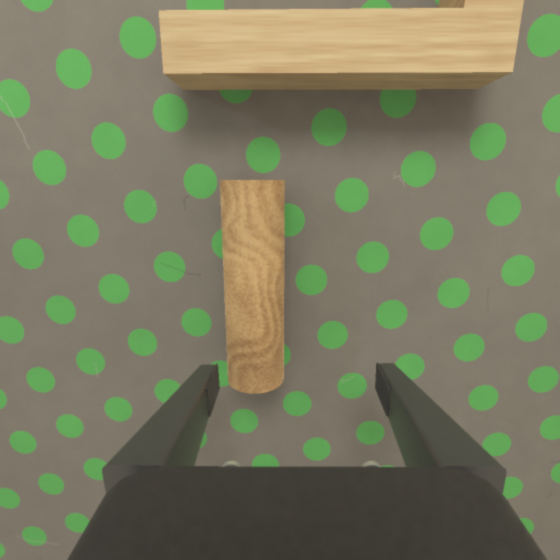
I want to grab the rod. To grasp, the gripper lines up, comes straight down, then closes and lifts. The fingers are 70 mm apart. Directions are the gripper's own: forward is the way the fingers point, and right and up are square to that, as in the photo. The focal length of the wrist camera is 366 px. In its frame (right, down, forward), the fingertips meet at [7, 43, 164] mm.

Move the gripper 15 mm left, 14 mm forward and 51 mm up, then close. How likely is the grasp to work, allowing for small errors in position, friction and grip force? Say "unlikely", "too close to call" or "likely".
too close to call

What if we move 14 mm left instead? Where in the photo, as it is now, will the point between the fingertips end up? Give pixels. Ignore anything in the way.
[265, 375]
